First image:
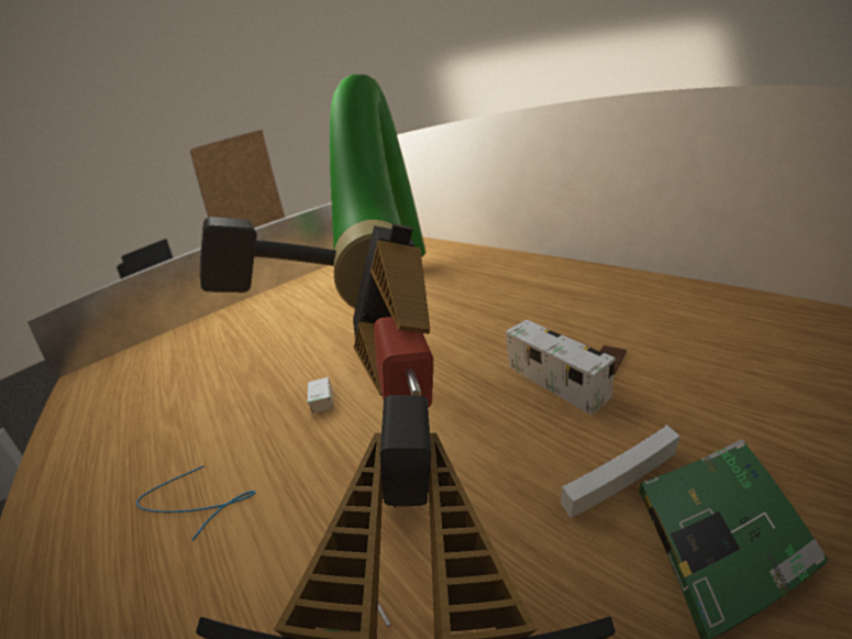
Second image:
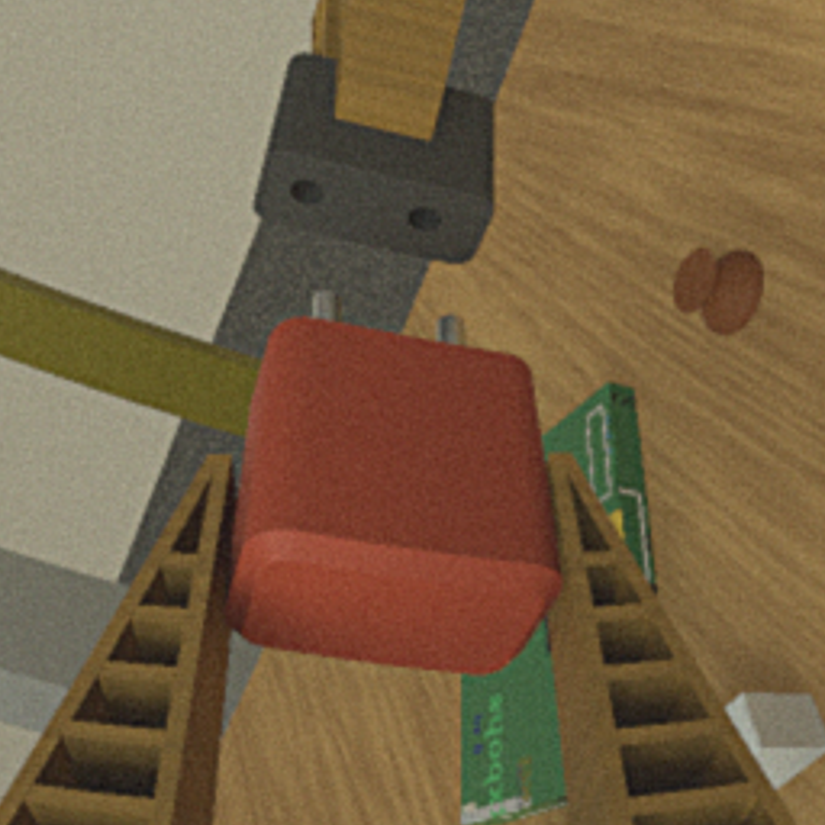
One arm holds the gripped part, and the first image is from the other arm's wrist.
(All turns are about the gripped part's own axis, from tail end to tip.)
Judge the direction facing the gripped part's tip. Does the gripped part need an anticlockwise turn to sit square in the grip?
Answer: No
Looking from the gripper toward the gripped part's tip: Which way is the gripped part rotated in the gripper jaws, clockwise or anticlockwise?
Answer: Clockwise
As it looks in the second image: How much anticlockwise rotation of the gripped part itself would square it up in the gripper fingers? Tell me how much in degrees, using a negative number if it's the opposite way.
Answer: +15
